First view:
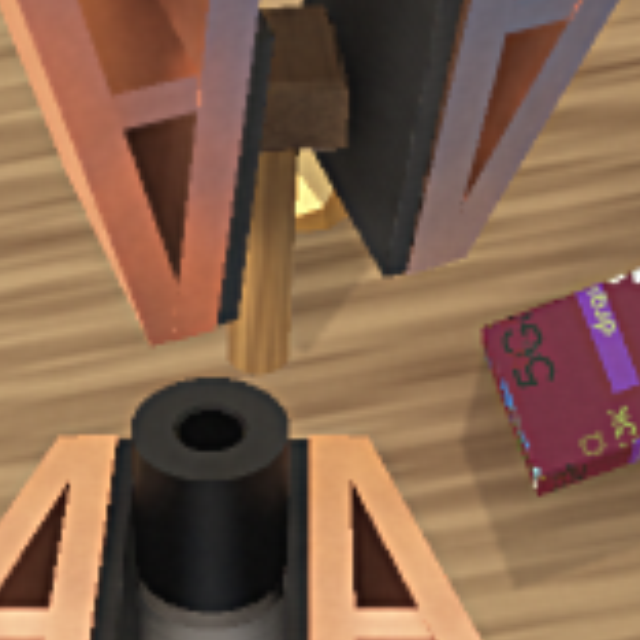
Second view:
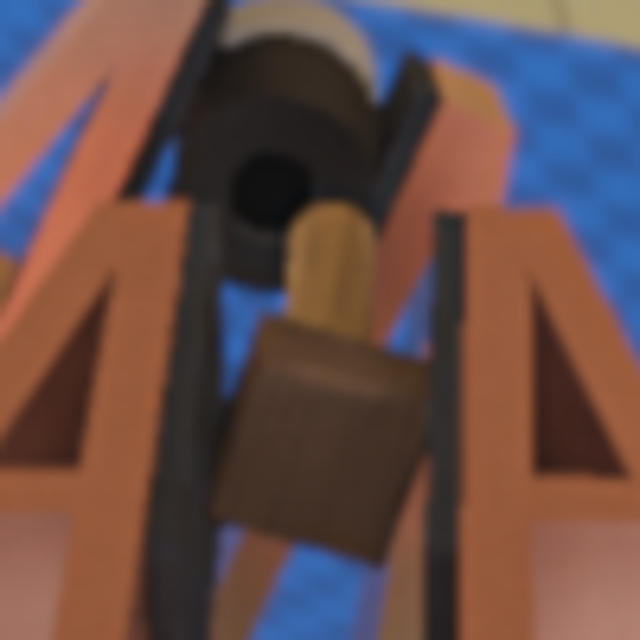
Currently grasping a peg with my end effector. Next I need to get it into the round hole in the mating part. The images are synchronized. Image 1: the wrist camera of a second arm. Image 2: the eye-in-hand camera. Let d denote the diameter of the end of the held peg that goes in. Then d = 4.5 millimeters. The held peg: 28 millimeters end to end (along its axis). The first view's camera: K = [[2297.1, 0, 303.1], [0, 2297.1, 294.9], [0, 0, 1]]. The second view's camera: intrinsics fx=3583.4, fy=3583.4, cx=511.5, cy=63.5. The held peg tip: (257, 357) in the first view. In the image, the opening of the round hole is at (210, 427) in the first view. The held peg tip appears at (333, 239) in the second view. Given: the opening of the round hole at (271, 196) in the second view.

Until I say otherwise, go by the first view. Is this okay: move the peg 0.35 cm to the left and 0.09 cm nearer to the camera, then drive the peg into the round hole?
Not yet. Swing the peg's rear end 4° further from the camera, pivoting on its tip. Then make that move, and slide it straight in.

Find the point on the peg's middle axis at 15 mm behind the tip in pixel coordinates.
(263, 196)

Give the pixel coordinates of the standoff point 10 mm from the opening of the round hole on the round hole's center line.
(208, 321)

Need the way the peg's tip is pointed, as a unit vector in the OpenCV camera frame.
[-0.04, 0.75, 0.66]

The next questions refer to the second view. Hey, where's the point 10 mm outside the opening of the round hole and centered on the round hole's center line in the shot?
(264, 254)

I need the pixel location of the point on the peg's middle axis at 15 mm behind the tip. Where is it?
(326, 354)

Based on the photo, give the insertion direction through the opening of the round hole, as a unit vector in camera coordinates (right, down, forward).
[-0.03, -0.28, 0.96]

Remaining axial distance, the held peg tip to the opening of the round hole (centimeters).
0.59 cm

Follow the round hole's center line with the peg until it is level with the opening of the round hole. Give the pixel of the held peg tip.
(334, 205)

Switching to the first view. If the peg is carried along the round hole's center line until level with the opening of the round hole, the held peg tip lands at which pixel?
(257, 419)

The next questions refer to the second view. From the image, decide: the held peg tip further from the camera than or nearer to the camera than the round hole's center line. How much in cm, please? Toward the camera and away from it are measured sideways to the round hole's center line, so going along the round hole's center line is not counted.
0.02 cm further

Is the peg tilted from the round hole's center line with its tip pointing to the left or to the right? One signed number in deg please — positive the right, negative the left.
0

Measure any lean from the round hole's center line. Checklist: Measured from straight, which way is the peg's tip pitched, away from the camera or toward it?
The tip is pitched 4° toward the camera.
